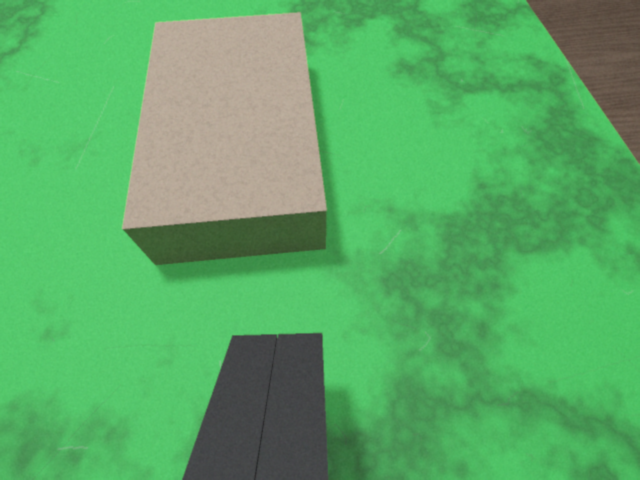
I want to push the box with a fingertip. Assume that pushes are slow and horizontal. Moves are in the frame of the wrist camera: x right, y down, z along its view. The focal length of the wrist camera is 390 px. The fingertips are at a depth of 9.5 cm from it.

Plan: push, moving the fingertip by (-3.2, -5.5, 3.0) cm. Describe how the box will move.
It slides, and turns clockwise by about 10° (seen from above).

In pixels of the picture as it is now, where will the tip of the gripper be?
(189, 169)

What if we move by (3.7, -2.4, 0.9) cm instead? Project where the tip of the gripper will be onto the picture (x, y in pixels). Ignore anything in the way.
(422, 271)

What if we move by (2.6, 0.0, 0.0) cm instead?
(386, 371)

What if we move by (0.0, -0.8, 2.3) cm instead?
(287, 319)
